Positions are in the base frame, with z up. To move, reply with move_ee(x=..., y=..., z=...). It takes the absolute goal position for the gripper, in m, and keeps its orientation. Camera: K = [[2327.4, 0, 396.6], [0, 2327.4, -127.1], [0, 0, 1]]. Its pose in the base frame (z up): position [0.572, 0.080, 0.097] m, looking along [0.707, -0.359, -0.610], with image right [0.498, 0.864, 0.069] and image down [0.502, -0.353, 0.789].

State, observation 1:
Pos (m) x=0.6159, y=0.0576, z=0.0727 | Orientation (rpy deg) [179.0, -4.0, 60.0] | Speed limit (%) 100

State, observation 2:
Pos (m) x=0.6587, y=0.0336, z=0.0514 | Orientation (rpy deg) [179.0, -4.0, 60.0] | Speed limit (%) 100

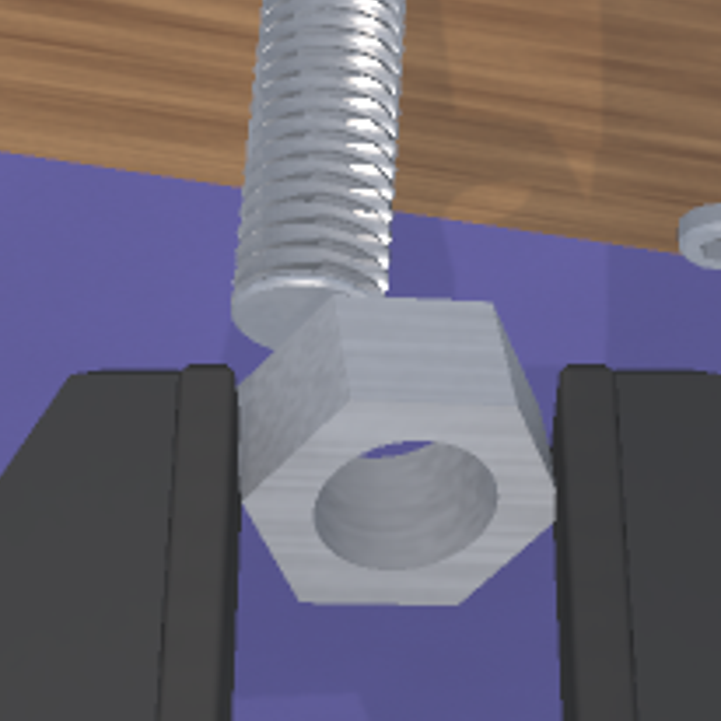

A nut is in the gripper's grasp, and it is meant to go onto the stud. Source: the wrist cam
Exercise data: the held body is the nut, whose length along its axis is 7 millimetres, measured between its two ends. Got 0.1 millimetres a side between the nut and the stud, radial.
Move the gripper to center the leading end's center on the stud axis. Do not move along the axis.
move_ee(x=0.6597, y=0.0282, z=0.0510)

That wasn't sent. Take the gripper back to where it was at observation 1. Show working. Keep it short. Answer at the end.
Now at x=0.6587, y=0.0336, z=0.0514
Move by x=-0.0428, y=0.0240, z=0.0213
x: 0.6587 - 0.0428 = 0.6159
y: 0.0336 + 0.0240 = 0.0576
z: 0.0514 + 0.0213 = 0.0727
So: move_ee(x=0.6159, y=0.0576, z=0.0727)
